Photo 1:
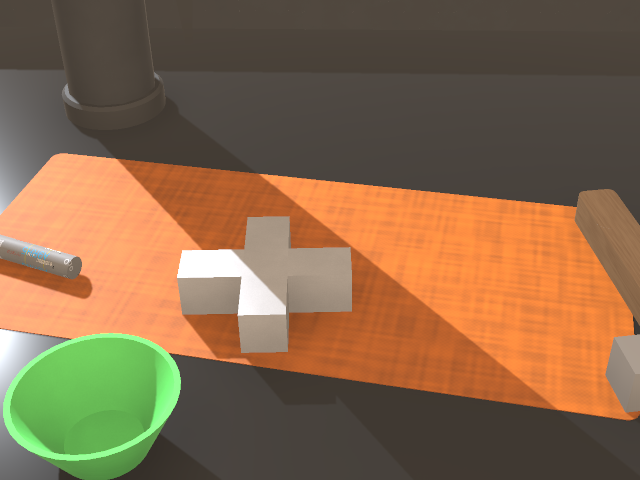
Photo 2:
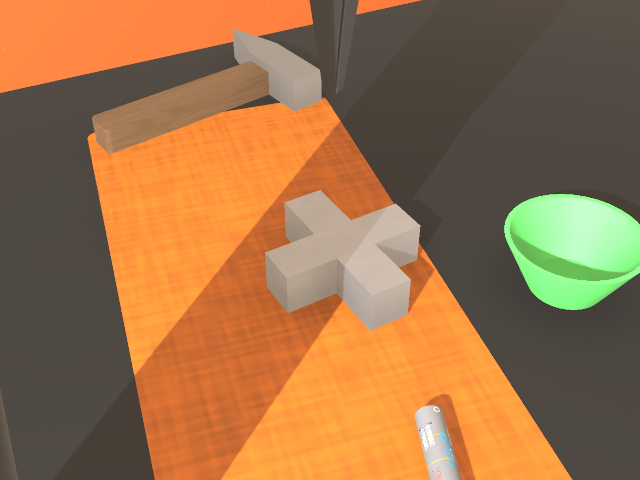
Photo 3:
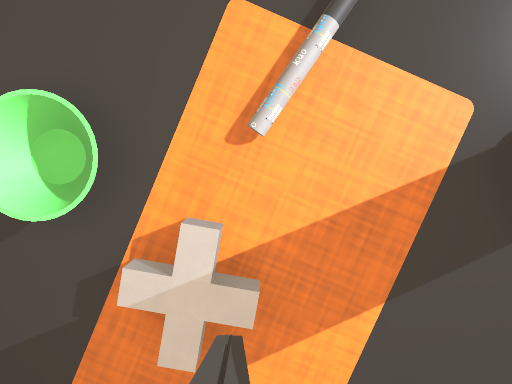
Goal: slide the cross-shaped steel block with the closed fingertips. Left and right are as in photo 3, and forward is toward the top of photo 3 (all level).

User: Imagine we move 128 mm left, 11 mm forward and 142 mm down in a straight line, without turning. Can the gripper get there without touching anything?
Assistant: Yes
